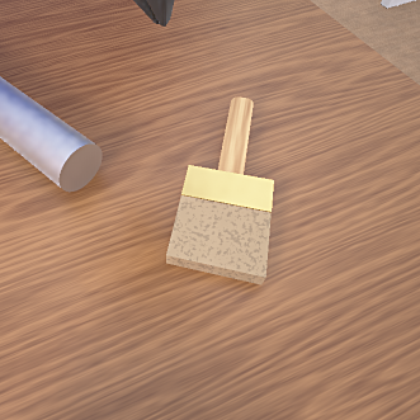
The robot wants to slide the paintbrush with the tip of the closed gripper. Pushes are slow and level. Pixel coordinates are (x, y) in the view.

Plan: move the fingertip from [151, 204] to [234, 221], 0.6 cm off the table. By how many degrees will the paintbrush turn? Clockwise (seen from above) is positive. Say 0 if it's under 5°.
-25
